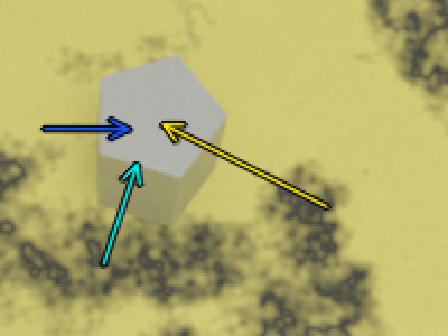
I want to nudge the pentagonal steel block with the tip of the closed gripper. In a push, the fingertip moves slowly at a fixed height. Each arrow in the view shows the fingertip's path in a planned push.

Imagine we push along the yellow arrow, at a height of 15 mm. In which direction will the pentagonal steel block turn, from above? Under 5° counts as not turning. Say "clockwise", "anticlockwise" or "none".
anticlockwise

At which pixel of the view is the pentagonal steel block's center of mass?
(153, 143)

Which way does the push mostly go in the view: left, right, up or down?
left

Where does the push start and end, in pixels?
From (326, 206) to (163, 124)
